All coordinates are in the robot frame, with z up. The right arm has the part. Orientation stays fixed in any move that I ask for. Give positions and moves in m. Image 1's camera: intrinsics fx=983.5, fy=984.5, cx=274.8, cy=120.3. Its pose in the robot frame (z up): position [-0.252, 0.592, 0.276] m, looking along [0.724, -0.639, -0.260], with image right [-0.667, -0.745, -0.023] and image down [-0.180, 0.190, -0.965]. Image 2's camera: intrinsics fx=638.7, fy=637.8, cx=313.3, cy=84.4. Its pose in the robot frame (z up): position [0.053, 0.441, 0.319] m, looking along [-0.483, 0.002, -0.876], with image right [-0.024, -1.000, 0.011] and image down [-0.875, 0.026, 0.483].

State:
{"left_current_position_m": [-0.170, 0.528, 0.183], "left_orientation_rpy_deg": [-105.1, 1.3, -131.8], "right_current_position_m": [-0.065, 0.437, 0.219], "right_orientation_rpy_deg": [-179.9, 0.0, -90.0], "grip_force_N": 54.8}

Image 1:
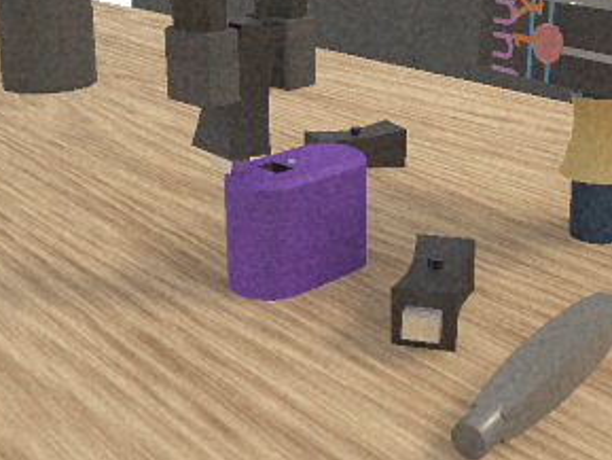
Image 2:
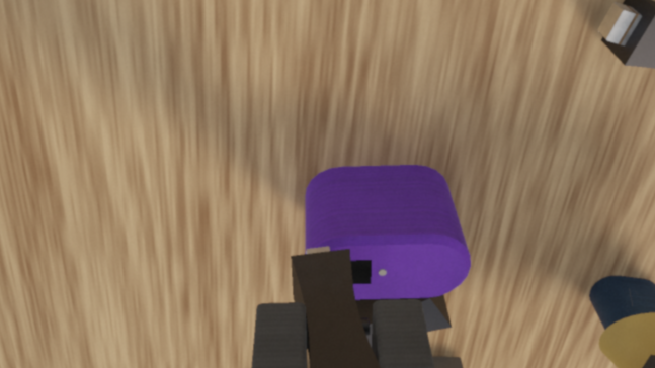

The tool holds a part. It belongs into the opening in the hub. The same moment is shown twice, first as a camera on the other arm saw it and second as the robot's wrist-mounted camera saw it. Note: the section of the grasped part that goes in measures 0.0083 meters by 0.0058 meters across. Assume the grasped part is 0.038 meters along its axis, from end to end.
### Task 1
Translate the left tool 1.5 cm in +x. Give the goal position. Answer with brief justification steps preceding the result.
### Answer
Now at [-0.170, 0.528, 0.183]
Move by [0.015, 0.000, 0.000]
x: -0.170 + 0.015 = -0.155
y: 0.528 + 0.000 = 0.528
z: 0.183 + 0.000 = 0.183
So: [-0.155, 0.528, 0.183]
